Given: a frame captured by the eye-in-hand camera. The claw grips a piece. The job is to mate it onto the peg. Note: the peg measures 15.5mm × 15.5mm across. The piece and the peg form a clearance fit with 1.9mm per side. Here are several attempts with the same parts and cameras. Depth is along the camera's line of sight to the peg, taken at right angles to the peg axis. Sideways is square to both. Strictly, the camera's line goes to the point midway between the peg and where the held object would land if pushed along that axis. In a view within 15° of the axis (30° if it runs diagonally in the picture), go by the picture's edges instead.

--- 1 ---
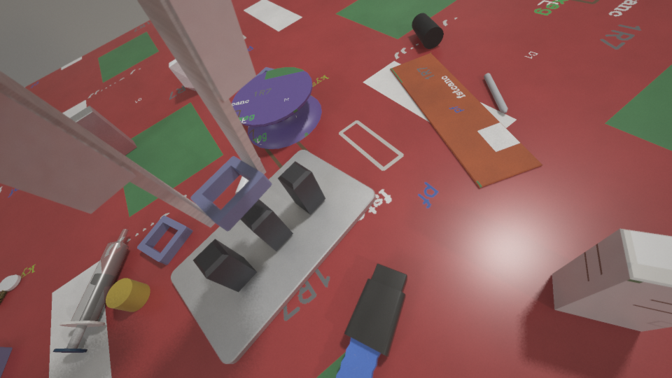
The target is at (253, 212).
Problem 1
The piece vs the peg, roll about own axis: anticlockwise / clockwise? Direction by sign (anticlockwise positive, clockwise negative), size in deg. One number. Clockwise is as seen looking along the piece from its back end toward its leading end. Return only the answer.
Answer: 3

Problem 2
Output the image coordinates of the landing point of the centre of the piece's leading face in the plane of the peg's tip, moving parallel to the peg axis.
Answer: (256, 215)

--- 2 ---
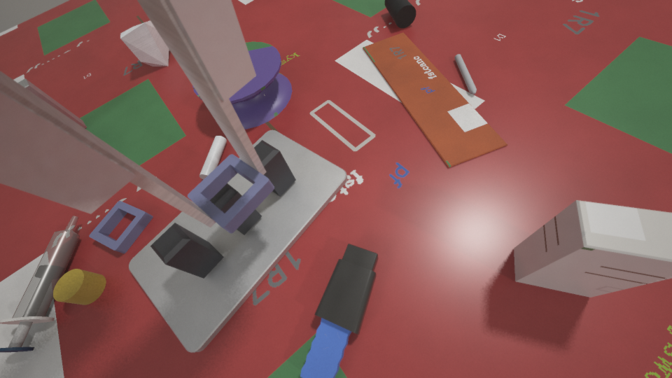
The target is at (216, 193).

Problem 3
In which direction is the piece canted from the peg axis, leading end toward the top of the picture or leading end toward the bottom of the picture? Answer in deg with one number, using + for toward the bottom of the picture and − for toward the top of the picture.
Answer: 0

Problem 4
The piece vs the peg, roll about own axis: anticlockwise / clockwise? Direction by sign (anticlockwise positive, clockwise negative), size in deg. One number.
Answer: 1

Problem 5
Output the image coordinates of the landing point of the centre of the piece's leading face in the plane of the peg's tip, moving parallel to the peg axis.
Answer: (240, 200)

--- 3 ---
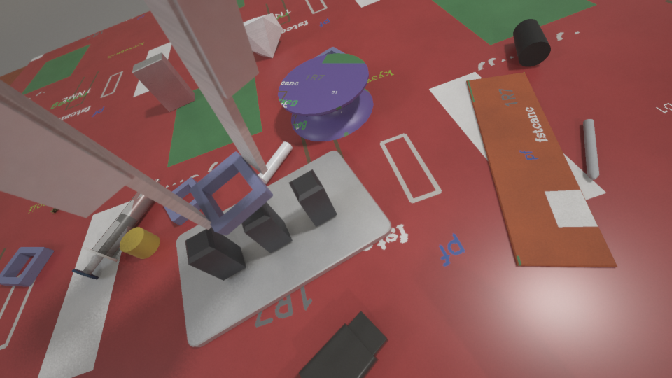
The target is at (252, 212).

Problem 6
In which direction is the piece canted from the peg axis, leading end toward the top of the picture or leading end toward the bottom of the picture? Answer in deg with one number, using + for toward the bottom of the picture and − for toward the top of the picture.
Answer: -8

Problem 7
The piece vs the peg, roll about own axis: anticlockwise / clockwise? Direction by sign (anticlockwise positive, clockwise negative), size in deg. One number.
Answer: 10

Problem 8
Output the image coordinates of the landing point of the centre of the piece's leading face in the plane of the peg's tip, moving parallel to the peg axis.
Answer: (250, 209)

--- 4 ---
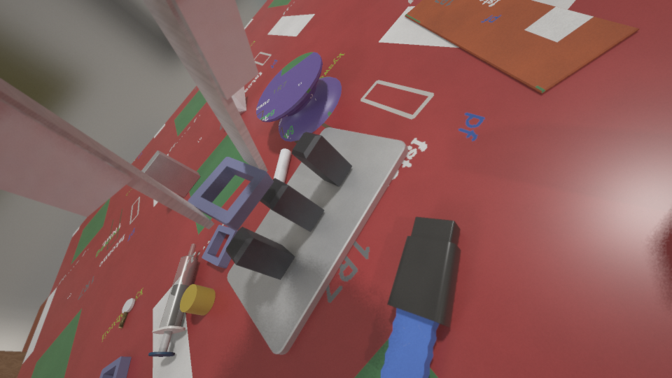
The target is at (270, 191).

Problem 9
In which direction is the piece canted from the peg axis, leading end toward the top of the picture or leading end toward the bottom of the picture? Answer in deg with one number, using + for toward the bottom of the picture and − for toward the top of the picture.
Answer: 12

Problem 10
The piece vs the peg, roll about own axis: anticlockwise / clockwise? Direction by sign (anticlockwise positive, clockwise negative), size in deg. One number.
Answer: 9

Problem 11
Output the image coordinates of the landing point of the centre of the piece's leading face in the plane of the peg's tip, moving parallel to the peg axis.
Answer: (259, 208)

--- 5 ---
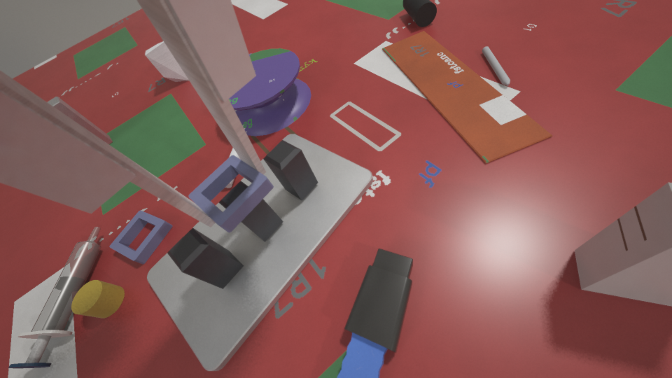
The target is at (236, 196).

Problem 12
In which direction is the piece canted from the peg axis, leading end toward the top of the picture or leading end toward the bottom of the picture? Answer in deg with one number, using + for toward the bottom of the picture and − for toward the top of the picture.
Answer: 0

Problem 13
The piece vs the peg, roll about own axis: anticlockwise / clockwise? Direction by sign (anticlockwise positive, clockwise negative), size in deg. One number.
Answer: 0

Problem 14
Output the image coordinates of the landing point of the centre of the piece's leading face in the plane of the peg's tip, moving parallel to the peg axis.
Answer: (236, 196)

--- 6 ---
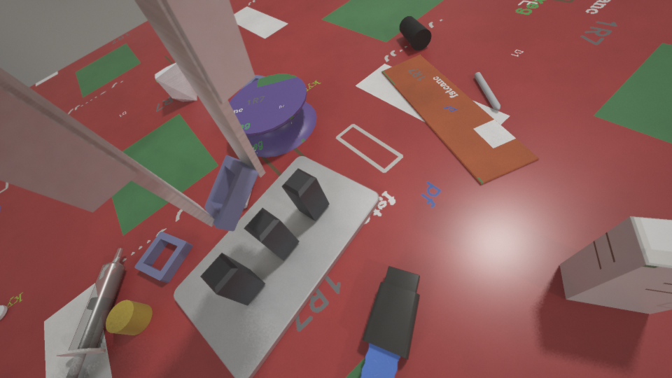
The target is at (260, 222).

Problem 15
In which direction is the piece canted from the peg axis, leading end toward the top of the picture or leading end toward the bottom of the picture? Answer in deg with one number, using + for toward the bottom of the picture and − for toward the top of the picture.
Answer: -27

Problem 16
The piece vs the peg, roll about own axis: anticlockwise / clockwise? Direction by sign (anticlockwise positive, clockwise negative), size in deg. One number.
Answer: -2

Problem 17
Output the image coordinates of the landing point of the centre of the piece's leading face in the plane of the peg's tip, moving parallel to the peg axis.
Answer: (259, 215)
